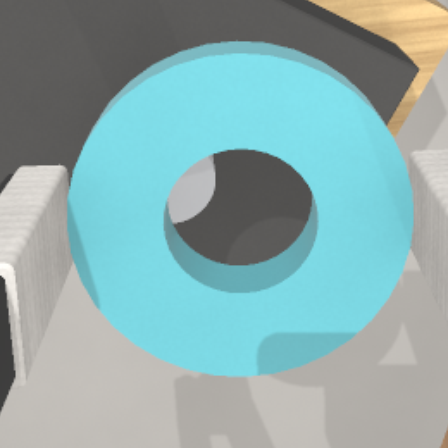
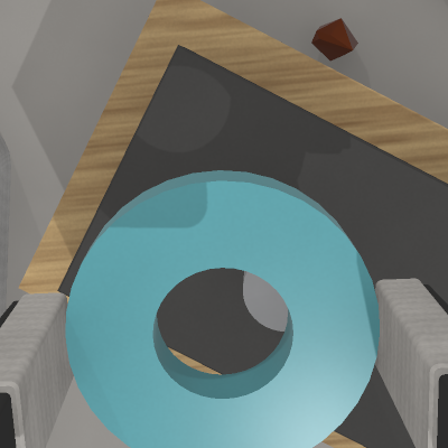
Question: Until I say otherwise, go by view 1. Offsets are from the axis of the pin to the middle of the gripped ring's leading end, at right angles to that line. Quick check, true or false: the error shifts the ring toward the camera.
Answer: True
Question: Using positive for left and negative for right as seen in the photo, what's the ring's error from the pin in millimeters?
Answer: -13.5 mm
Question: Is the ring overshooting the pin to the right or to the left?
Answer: right
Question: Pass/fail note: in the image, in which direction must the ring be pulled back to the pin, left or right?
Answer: Left
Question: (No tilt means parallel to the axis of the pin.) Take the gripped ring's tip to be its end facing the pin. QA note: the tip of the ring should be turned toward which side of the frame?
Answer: Left
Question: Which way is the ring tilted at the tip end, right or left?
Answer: Right
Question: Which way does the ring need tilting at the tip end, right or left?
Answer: Left
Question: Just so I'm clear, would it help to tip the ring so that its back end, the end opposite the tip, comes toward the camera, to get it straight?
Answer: No
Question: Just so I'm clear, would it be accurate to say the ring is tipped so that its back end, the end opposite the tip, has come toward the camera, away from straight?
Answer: Yes
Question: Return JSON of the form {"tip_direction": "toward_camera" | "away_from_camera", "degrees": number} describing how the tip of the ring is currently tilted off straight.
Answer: {"tip_direction": "away_from_camera", "degrees": 4.2}
